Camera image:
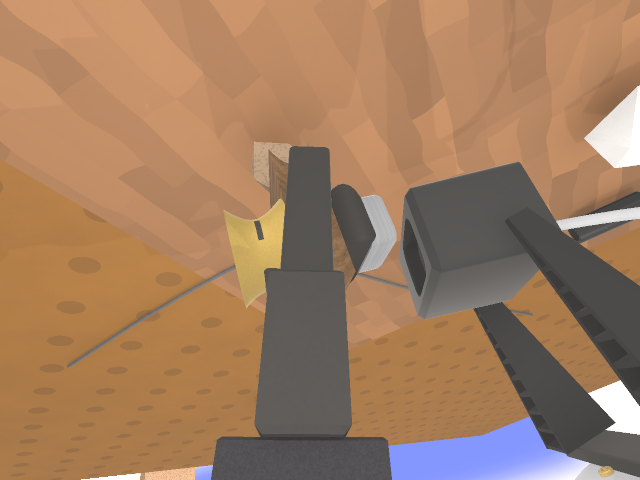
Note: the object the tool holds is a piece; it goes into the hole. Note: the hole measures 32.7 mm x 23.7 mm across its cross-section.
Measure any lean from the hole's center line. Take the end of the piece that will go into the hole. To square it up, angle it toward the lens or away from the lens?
Toward the lens

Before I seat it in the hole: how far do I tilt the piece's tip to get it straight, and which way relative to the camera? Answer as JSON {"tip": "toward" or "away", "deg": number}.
{"tip": "toward", "deg": 16}

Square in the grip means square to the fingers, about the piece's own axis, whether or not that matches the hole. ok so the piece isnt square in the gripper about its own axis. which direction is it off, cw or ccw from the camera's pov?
cw

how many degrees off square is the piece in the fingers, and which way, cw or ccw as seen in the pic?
10° cw

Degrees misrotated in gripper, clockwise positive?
+10°

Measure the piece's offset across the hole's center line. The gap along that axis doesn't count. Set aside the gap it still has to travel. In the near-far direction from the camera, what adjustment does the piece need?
Move it farther from the camera.

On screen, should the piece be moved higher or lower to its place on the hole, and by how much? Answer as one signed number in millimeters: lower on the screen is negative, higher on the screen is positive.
-13.1 mm

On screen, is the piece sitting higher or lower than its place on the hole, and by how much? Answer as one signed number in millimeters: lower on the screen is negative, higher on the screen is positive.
+13.1 mm

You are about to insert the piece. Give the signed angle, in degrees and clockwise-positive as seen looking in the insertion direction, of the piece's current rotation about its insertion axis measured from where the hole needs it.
+4°

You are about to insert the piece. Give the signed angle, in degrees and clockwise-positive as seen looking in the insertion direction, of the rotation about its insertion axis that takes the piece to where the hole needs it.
-4°

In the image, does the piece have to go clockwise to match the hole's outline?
No.
